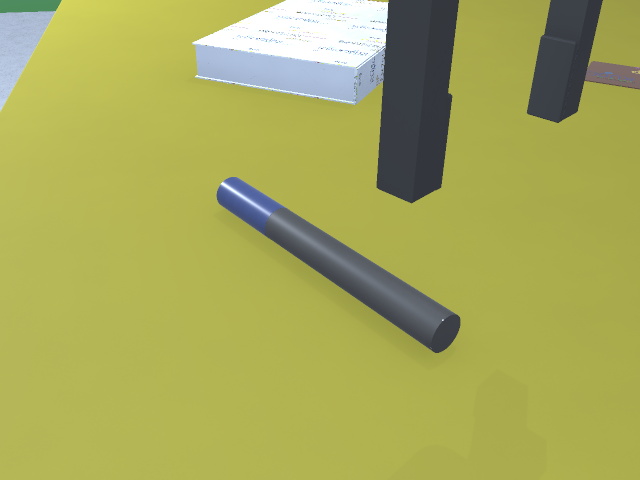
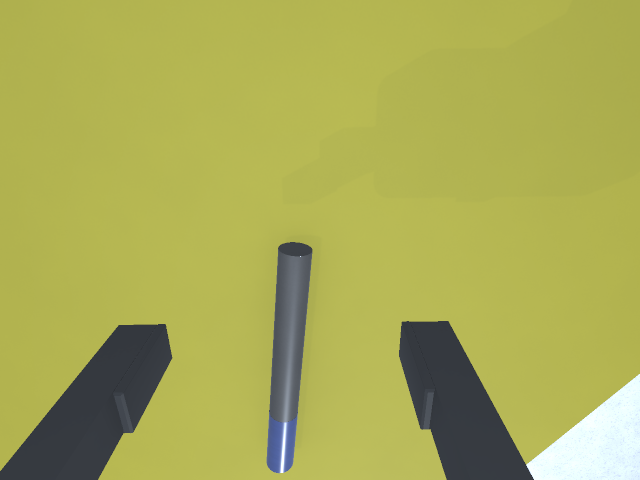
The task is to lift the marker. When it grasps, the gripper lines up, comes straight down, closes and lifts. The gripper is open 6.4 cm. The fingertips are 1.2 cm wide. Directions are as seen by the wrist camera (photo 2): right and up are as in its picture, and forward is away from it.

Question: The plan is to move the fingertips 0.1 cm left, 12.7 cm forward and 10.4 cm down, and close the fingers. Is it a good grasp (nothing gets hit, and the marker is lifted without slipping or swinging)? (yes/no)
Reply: yes

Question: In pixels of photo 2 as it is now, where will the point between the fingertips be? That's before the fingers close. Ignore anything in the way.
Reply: (301, 456)

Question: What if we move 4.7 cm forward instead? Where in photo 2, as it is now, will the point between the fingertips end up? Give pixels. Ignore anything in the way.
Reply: (295, 308)

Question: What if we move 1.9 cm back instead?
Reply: (277, 361)

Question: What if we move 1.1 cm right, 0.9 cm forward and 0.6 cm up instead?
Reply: (325, 312)

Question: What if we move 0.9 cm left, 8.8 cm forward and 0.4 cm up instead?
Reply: (283, 286)

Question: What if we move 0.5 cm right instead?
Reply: (304, 339)

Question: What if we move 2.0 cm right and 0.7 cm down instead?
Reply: (357, 364)

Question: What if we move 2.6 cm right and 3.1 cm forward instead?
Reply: (364, 316)

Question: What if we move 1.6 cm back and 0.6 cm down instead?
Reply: (278, 381)
